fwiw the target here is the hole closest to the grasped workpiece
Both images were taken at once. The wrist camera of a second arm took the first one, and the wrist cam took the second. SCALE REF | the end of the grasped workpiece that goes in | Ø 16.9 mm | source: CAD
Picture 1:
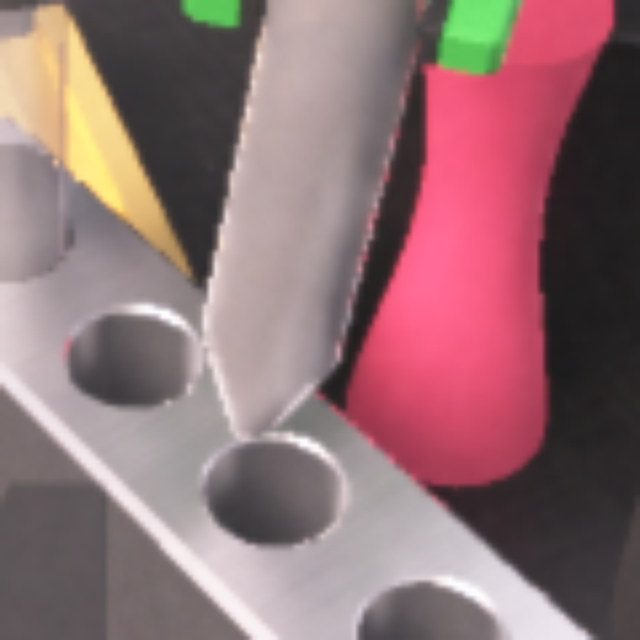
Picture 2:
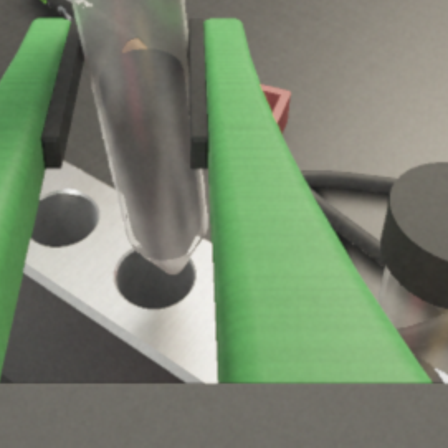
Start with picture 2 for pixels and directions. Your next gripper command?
Swing the grasped workpiece's top 5° right and 6° to the far side, pivoting on its tip. Move the grasped workpiece 4.1 mm left and 3.0 mm to the far side. Then push it straight in.
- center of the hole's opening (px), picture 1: (274, 489)
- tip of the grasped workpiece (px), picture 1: (249, 431)
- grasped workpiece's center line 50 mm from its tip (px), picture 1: (324, 106)
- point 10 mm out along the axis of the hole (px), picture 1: (279, 436)
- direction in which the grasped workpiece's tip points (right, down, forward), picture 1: [-0.14, 0.77, 0.63]
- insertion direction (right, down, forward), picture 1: [-0.03, 0.72, 0.70]
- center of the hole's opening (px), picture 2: (155, 274)
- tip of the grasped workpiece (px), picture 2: (173, 265)
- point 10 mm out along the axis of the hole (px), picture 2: (154, 244)
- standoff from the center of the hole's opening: 6.4 mm
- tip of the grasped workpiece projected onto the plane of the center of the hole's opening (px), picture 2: (173, 284)
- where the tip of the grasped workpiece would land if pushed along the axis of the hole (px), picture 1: (247, 465)
